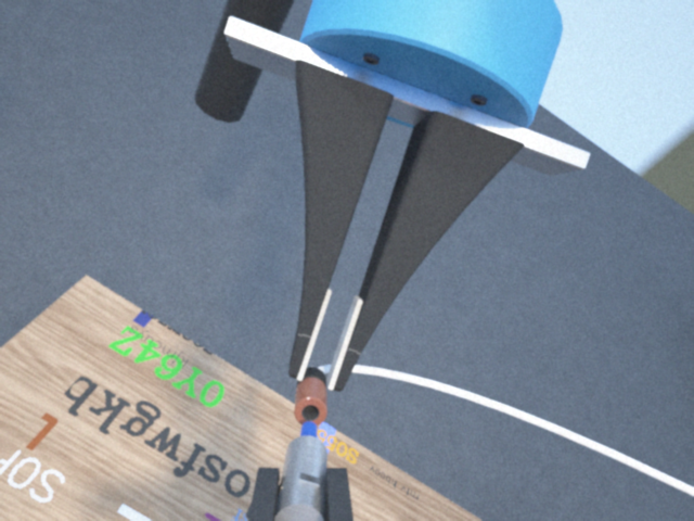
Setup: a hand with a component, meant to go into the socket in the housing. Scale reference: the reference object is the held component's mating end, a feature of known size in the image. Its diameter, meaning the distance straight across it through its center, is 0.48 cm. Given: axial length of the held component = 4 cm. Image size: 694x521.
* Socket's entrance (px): (310, 413)
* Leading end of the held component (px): (309, 428)
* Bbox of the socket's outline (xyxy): [302, 405, 318, 420]
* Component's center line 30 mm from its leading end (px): (302, 496)
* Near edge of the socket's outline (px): (310, 405)
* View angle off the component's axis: 31°
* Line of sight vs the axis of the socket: 30°
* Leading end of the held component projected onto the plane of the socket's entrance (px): (309, 417)
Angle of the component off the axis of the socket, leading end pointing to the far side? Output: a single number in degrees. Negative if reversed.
0
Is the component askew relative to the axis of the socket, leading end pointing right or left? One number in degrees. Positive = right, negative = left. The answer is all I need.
2
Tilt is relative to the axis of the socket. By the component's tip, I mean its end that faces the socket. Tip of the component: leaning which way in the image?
Right
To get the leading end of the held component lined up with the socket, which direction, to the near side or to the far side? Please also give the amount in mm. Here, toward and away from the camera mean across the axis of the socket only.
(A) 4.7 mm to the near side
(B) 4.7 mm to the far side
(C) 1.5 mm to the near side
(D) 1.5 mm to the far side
C
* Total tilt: 2°
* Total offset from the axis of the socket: 1.5 mm
